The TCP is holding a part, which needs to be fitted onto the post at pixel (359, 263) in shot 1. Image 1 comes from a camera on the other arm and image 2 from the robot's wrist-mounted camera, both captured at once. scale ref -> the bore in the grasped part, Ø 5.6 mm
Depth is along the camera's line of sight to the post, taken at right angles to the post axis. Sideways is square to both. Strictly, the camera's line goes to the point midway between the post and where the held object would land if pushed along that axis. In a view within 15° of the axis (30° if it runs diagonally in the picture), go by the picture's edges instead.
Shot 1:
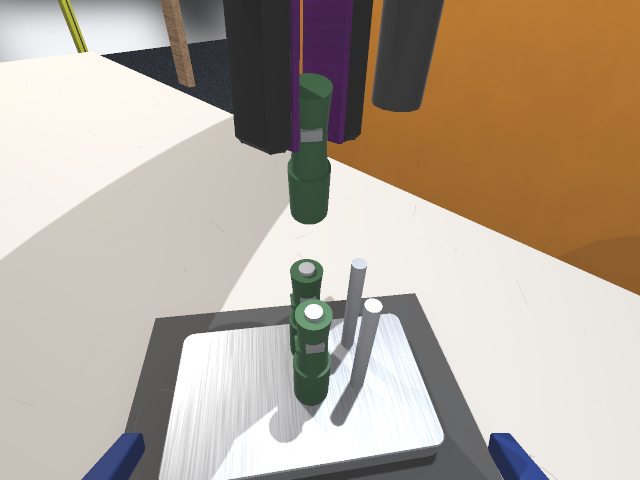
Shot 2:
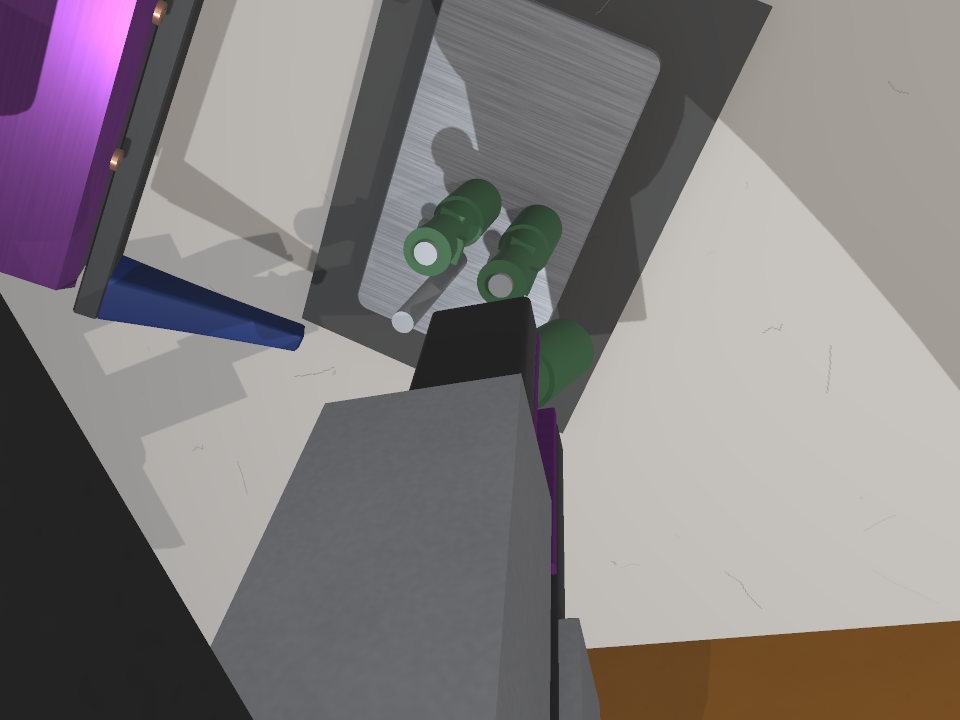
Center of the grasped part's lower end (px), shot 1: (309, 210)
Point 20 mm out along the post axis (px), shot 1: (366, 215)
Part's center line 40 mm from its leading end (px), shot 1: (309, 110)
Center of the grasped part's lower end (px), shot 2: (564, 349)
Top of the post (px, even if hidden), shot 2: (473, 353)
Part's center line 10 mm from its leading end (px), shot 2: (544, 361)
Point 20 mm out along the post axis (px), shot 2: (449, 393)
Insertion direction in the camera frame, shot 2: [0.24, -0.42, 0.88]
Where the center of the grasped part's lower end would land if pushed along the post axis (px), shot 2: (571, 330)
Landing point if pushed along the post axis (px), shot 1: (308, 233)

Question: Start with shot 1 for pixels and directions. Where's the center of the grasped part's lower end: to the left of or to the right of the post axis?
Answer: Left

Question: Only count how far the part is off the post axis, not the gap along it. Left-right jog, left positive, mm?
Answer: -19 mm

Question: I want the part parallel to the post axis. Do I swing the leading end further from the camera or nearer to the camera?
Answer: Nearer

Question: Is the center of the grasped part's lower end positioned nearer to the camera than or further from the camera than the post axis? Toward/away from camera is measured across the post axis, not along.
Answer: Further

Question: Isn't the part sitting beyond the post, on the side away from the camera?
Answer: Yes
